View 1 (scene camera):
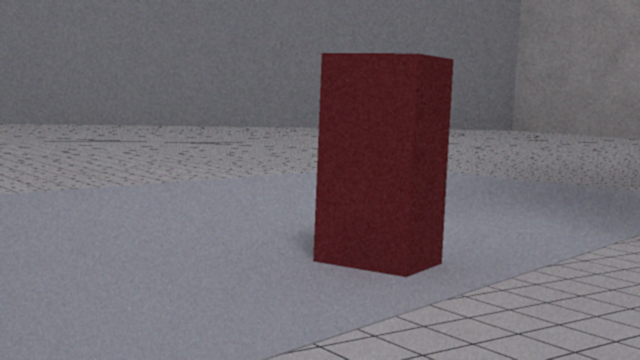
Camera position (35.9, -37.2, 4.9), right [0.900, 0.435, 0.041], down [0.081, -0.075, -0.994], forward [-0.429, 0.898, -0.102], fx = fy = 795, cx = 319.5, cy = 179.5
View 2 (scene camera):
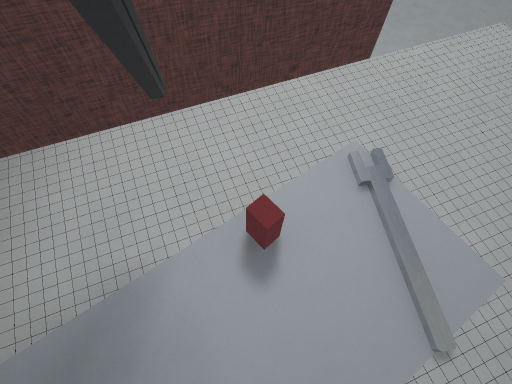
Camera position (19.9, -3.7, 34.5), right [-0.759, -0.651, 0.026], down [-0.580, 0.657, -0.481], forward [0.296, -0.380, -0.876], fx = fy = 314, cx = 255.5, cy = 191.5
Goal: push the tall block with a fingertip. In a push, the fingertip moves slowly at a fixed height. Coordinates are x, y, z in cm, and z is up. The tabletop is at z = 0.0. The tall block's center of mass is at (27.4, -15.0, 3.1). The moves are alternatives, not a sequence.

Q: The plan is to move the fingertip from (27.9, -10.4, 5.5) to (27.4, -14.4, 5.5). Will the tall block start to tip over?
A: Yes.

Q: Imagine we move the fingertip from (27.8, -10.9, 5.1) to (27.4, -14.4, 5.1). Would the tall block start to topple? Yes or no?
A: Yes

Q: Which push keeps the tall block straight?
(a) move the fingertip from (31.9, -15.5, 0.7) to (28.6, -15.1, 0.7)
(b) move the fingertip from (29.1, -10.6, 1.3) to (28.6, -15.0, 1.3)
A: (a)
